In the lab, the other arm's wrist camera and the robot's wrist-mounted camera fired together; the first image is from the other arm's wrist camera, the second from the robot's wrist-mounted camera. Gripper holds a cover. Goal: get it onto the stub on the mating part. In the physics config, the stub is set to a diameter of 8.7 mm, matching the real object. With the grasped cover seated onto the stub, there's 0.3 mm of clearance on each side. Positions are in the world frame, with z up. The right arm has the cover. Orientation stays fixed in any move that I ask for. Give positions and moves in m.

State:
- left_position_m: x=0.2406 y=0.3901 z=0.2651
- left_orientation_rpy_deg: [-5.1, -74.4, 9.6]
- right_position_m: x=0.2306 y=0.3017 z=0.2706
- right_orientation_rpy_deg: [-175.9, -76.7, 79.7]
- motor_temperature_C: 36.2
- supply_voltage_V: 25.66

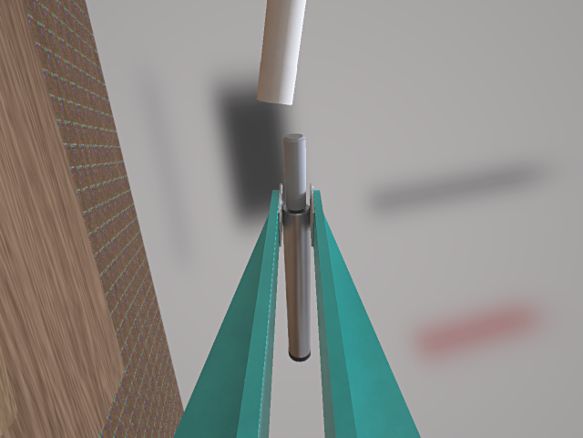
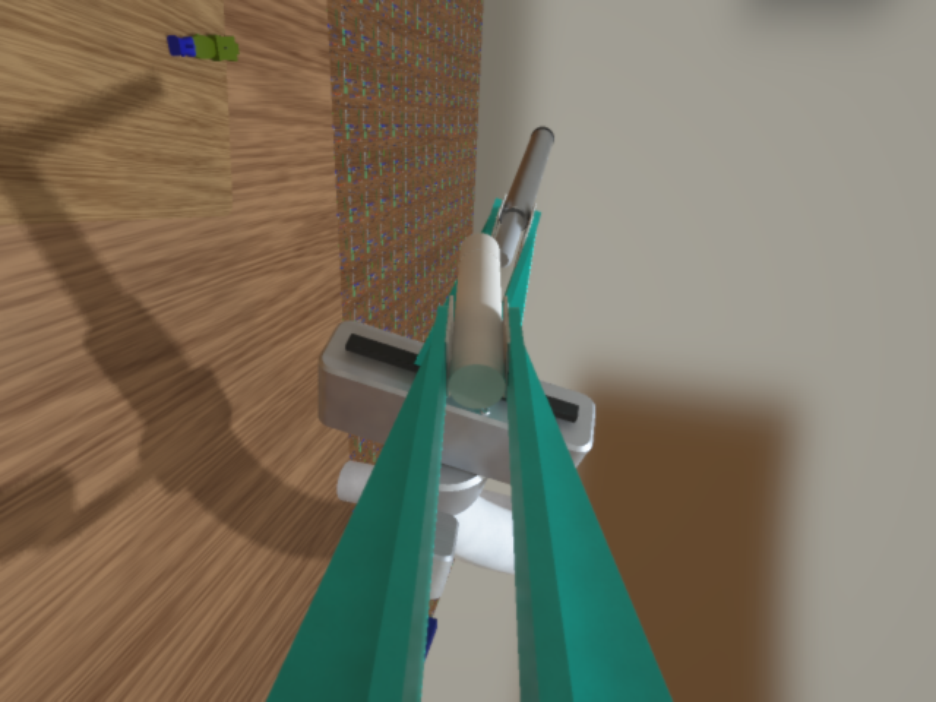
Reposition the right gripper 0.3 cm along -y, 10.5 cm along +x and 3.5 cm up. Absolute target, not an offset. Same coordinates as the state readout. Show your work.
Now at x=0.2306 y=0.3017 z=0.2706
Move by x=0.1050 y=-0.0030 z=0.0350
x: 0.2306 + 0.1050 = 0.3356
y: 0.3017 - 0.0030 = 0.2987
z: 0.2706 + 0.0350 = 0.3056
Final answer: x=0.3356 y=0.2987 z=0.3056
